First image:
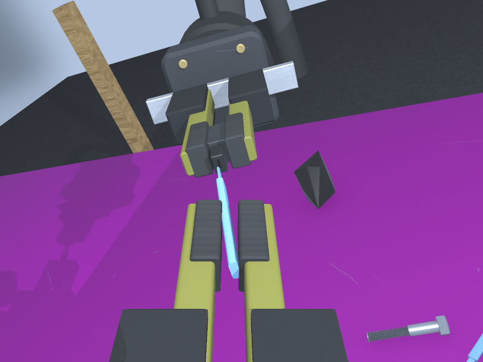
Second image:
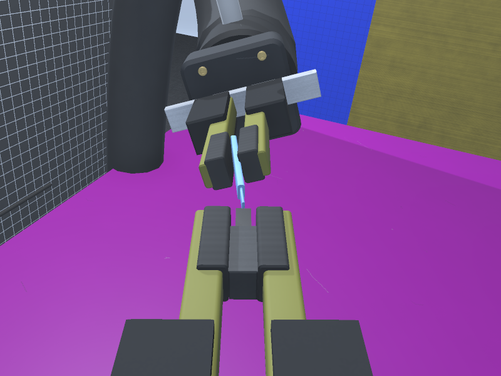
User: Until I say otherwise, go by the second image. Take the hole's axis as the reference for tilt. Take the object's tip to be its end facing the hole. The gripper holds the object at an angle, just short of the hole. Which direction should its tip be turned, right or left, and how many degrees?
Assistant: Left, 5 degrees
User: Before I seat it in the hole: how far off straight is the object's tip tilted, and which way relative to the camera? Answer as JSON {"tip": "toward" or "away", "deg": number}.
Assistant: {"tip": "toward", "deg": 4}
